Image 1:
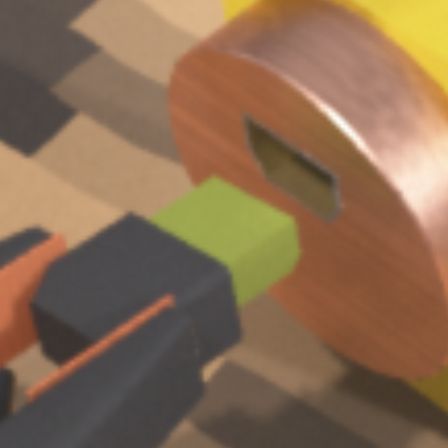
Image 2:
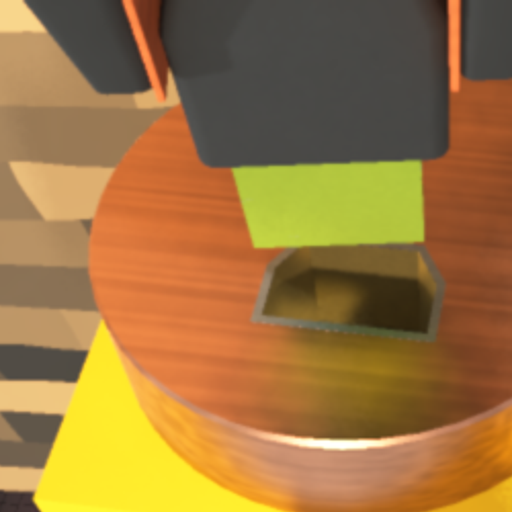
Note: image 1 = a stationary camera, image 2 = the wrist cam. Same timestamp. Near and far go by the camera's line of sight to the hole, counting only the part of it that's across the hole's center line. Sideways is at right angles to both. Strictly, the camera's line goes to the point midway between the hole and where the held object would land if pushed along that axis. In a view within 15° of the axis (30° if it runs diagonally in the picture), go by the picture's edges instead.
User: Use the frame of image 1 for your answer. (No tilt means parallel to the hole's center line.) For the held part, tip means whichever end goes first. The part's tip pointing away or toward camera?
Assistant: away
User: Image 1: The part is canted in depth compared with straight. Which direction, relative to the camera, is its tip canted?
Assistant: Away from the camera
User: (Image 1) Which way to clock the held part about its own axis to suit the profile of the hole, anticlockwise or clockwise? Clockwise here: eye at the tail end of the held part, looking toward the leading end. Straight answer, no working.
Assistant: clockwise
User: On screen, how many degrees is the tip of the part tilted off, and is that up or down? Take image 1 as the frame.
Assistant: 5°, down
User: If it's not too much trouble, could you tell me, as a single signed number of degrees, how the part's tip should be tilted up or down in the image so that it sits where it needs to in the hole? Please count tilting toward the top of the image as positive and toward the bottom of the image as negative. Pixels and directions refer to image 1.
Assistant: +5°
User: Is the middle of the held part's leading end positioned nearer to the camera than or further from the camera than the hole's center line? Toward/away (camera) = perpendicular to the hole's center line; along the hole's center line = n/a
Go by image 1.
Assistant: further
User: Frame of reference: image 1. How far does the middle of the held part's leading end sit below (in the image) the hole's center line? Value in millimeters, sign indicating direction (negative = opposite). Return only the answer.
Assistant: 3
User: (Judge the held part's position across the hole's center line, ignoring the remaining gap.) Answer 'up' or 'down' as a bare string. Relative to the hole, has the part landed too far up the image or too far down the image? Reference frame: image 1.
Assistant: down
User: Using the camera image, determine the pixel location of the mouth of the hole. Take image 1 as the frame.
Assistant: [292, 172]
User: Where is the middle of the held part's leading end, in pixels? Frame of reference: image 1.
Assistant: [260, 225]
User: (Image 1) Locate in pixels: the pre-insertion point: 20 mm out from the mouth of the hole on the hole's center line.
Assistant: [192, 252]
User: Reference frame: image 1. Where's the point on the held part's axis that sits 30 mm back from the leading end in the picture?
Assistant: [99, 333]
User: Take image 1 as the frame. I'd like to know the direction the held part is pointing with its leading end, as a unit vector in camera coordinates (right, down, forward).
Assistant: [0.67, -0.45, 0.59]
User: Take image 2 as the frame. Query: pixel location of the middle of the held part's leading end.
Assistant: [339, 203]
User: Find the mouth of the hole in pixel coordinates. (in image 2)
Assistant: [353, 284]
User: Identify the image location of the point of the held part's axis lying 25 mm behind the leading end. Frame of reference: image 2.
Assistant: [310, 12]
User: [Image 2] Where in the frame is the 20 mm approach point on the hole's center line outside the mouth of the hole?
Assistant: [338, 141]
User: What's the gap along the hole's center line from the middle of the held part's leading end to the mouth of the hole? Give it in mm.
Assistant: 9 mm
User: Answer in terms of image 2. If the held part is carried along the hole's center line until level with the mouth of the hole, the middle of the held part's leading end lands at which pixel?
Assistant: [346, 259]
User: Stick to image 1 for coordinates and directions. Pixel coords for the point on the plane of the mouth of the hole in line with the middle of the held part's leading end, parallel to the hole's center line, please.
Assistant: [301, 191]
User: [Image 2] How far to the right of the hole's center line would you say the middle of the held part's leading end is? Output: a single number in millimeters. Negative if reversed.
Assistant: -1
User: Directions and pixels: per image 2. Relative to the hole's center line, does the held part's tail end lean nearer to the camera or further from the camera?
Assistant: nearer
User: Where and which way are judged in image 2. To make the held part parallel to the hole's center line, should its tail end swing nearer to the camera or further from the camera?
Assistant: further
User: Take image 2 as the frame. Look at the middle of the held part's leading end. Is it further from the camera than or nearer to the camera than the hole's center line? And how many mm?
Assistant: further, 4 mm
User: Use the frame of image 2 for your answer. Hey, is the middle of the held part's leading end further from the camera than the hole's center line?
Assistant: yes
